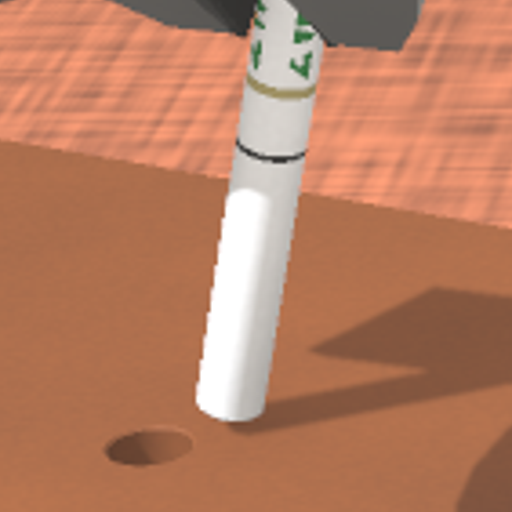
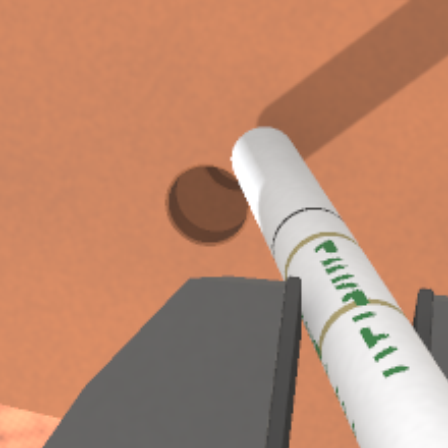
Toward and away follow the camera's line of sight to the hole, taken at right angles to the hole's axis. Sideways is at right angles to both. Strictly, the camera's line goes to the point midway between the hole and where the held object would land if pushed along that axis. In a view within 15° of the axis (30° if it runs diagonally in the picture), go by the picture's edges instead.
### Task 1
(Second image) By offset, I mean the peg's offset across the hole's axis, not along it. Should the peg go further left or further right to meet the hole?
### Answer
left
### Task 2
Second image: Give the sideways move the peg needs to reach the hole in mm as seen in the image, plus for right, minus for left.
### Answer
-1.9 mm
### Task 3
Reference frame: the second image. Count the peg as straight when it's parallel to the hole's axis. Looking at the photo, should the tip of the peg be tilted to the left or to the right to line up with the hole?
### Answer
To the right.
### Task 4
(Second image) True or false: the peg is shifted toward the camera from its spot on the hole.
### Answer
True
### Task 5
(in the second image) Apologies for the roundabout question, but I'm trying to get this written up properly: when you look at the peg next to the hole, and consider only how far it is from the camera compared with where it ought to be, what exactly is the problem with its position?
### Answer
It's too close to the camera
